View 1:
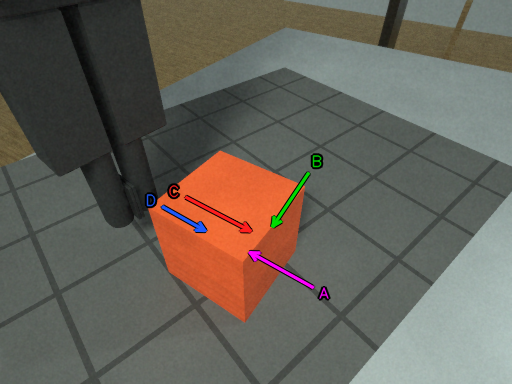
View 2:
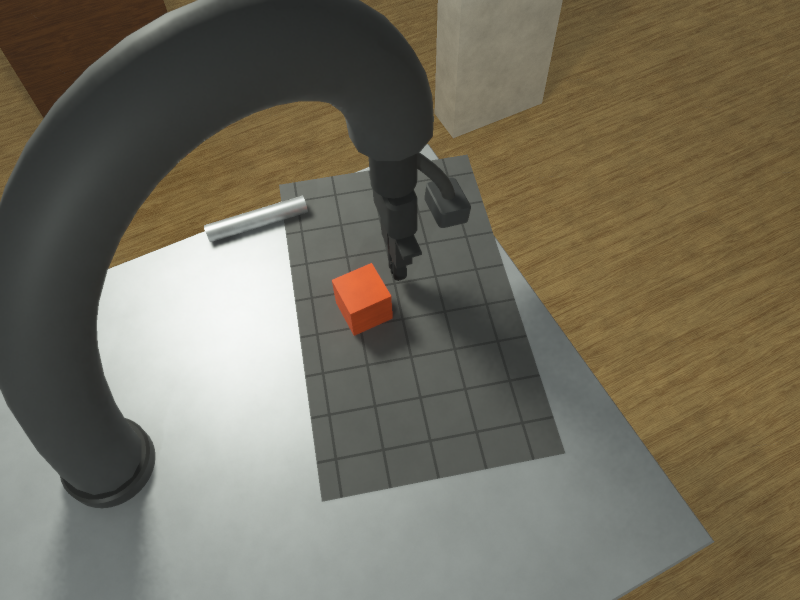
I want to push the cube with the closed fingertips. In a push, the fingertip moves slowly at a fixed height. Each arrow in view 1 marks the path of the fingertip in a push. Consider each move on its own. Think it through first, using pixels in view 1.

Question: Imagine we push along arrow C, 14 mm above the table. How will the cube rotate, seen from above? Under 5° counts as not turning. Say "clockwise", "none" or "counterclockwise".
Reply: Center of mass: (231, 232)
Path: (186, 197) to (250, 230)
Looking along the push, its line passes 13 mm left of the center of mass.
Pushing on the left turns it clockwise.
Answer: clockwise

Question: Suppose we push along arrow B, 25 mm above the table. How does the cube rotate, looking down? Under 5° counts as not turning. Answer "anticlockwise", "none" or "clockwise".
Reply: Center of mass: (231, 232)
Path: (308, 173) to (273, 225)
Looking along the push, its line passes 16 mm left of the center of mass.
Pushing on the left turns it clockwise.
Answer: clockwise
